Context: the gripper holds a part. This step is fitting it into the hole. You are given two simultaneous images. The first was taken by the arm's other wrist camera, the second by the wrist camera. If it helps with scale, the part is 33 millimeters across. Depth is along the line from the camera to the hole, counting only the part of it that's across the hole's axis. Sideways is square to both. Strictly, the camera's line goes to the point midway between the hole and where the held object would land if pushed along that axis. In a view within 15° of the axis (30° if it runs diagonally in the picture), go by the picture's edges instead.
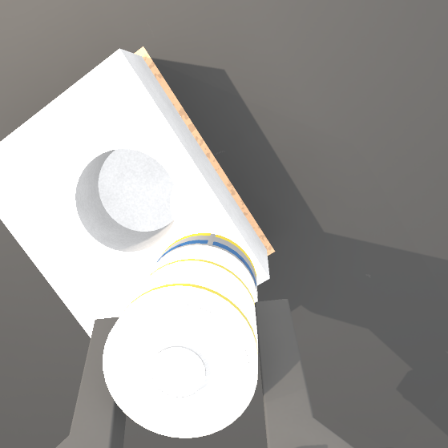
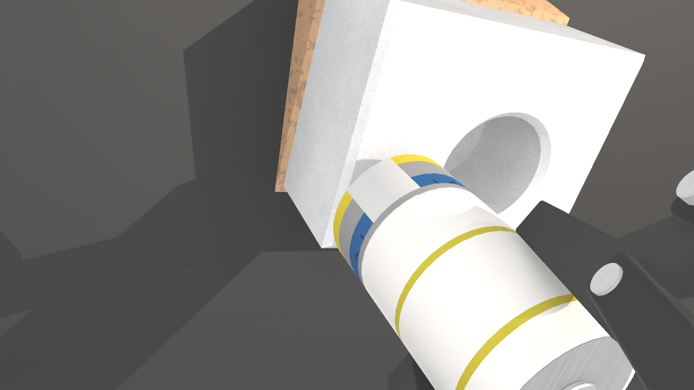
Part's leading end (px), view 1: x=204, y=283
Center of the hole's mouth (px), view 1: x=124, y=203
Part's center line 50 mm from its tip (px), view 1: x=185, y=348
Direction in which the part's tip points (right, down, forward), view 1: [0.13, -0.29, 0.95]
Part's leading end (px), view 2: x=393, y=212
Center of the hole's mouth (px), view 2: x=495, y=174
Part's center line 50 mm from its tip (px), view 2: x=522, y=356
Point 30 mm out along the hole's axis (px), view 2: x=569, y=232
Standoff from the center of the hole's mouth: 7.2 mm
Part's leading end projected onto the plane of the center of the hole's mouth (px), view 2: x=380, y=198
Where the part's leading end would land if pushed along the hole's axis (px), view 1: x=206, y=276

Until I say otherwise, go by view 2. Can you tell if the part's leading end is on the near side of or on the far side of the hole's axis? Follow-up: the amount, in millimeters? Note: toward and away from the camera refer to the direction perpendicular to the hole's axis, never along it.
Near side, 24.9 mm

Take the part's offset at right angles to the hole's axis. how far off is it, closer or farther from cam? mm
closer, 24.9 mm

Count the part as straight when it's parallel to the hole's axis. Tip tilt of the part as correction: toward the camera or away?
As correction, the tip should be tilted 2° away from the camera.

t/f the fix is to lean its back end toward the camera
true

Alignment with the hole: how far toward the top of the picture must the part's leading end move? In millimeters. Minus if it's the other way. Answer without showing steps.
25.8

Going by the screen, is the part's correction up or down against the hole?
The correction is up on the screen.
